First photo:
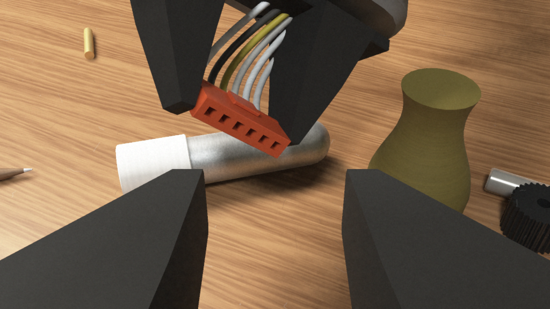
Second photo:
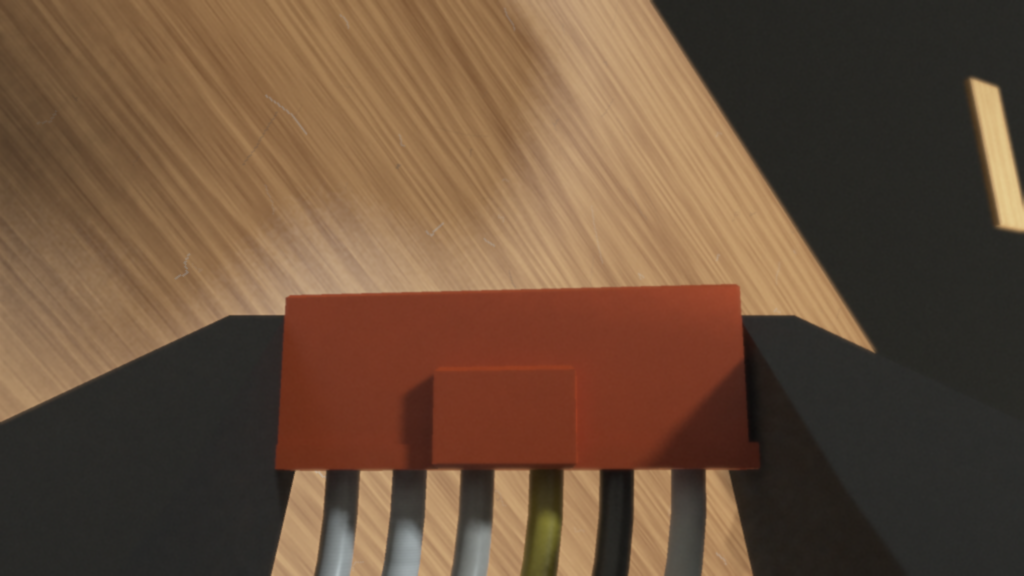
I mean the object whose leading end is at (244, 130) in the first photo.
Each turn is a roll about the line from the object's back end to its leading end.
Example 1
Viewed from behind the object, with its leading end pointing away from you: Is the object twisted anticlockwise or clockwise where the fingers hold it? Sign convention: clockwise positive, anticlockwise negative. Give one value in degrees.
-6.7
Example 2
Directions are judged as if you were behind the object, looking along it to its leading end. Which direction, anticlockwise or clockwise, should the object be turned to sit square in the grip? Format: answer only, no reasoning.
clockwise
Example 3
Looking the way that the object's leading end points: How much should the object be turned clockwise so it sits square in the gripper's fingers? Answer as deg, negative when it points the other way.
6.7
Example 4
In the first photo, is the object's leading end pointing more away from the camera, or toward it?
toward
